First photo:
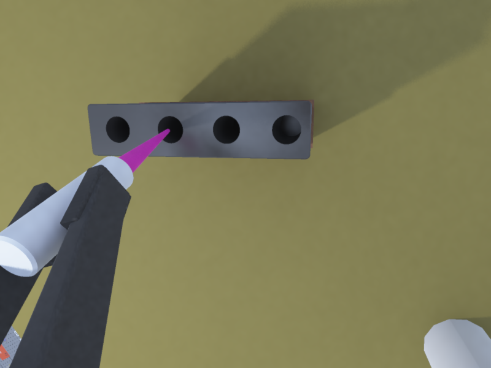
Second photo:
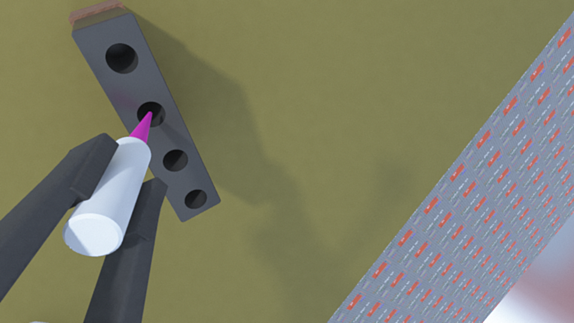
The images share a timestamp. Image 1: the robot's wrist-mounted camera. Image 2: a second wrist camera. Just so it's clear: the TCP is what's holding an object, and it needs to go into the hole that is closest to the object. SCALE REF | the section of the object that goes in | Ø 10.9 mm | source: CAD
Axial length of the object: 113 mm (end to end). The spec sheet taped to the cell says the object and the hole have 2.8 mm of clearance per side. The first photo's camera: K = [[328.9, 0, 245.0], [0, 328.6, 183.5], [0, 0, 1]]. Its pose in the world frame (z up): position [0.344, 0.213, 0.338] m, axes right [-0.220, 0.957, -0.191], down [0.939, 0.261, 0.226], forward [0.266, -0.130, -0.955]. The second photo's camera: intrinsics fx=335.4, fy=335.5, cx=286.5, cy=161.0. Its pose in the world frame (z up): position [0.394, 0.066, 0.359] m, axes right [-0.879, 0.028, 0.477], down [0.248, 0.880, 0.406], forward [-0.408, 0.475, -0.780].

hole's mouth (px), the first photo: (170, 129)
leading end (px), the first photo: (168, 130)
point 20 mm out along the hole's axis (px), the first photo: (155, 132)
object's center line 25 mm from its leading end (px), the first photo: (147, 147)
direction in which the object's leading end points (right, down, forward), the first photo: [0.24, -0.50, 0.83]
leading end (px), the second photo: (150, 113)
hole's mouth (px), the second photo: (151, 114)
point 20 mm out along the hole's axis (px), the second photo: (157, 125)
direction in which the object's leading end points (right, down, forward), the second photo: [-0.19, -0.46, 0.86]
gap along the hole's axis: 0 mm
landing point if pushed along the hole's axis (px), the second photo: (150, 113)
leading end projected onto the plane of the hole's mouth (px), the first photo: (168, 130)

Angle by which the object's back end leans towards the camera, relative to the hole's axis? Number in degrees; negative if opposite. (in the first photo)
-7

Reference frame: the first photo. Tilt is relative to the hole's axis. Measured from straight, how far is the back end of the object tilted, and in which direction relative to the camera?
7°, away from the camera

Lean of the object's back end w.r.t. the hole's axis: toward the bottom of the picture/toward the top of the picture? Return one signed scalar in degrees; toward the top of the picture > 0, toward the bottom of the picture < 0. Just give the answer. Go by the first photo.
-16

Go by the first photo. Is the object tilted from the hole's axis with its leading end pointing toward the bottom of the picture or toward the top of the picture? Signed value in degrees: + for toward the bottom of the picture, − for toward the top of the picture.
-16

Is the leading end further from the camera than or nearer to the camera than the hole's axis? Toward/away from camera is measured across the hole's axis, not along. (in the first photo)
further

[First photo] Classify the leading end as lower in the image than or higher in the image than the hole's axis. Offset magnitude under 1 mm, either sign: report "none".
none
